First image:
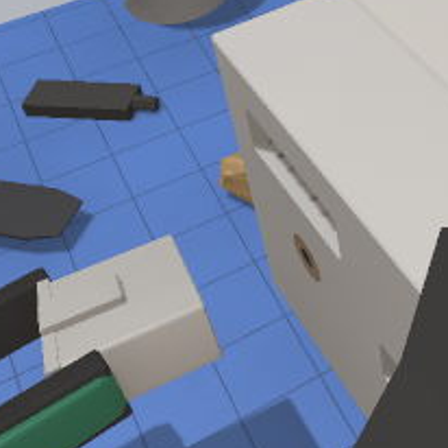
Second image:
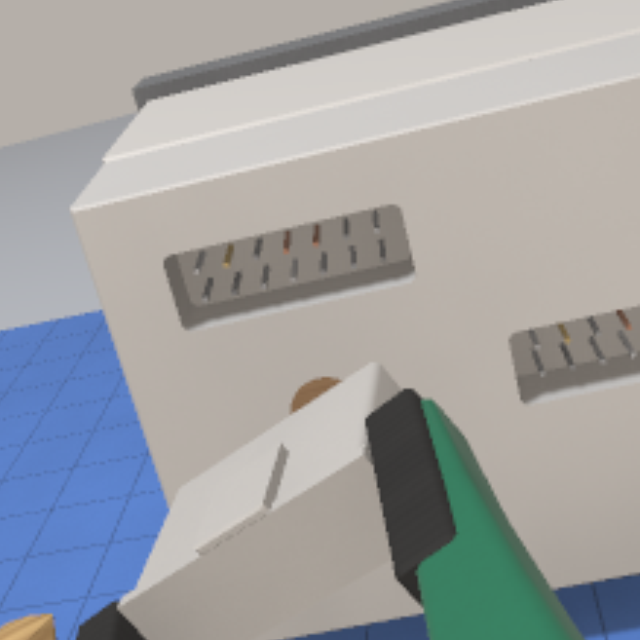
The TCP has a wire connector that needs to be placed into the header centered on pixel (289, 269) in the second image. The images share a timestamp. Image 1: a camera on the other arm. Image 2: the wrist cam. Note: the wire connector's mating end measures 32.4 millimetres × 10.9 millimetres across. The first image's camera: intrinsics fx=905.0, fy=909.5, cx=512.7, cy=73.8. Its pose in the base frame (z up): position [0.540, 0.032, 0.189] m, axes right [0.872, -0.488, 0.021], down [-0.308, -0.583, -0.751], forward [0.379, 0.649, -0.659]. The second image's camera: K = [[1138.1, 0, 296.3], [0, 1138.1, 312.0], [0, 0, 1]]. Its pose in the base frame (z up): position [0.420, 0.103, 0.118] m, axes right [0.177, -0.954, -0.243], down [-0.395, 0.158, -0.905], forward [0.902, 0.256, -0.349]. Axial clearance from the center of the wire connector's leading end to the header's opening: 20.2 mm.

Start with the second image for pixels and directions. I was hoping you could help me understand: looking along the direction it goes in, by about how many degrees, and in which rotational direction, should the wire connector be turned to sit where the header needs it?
25° clockwise

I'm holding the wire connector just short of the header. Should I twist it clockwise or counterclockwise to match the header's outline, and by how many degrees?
Clockwise, 25 degrees.

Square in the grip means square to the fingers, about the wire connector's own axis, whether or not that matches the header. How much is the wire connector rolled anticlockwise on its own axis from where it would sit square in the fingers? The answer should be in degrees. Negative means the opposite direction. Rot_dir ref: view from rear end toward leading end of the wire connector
0

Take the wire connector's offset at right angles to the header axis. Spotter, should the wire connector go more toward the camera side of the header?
Yes

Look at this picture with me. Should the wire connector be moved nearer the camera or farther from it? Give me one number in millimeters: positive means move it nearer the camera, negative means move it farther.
+17.5 mm

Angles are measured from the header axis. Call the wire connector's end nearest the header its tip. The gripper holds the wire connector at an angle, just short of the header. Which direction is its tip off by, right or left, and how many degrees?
Right, 6 degrees

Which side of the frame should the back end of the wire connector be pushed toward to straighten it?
Right
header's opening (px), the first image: x=290, y=180
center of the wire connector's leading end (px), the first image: x=195, y=290
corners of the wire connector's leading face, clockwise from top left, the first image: x=170, y=232, x=203, y=303, x=224, y=359, x=188, y=280
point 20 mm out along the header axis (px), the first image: x=179, y=235
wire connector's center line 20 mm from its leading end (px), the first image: x=77, y=341
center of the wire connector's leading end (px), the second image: x=299, y=458
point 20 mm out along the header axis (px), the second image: x=282, y=325
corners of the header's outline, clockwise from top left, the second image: x=160, y=257, x=399, y=202, x=417, y=281, x=184, y=333
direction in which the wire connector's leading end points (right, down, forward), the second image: [0.14, -0.39, 0.91]
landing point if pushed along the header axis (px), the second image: x=303, y=388
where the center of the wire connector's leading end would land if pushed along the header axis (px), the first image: x=298, y=236
